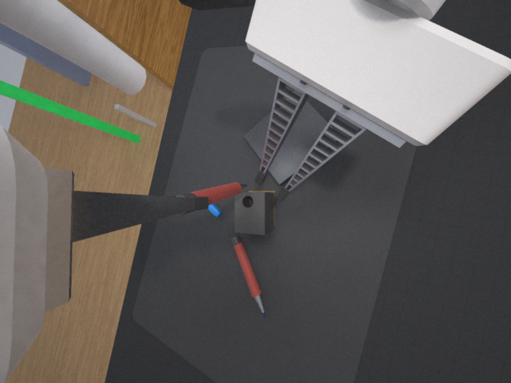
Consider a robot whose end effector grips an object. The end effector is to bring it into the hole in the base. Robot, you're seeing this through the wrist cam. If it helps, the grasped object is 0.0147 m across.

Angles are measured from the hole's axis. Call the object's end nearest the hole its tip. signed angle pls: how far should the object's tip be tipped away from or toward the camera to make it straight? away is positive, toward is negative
-2°

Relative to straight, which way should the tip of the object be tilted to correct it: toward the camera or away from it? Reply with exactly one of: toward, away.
toward

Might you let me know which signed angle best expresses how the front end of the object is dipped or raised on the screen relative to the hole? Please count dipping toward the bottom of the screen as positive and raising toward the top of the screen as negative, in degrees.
-9°

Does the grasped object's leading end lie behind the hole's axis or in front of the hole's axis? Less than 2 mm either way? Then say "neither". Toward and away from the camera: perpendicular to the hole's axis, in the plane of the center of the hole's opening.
neither
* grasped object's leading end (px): (246, 185)
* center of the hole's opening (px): (247, 201)
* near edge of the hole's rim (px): (253, 202)
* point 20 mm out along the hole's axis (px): (241, 202)
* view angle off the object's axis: 23°
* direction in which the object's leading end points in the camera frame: [0.33, -0.14, 0.93]

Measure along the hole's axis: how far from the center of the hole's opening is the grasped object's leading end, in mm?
Unclear at this size: roughly 0 to 23 mm. A closer look would settle it.
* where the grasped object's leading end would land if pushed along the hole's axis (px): (247, 185)
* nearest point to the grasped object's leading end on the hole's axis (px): (246, 201)
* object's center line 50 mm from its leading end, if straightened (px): (228, 183)
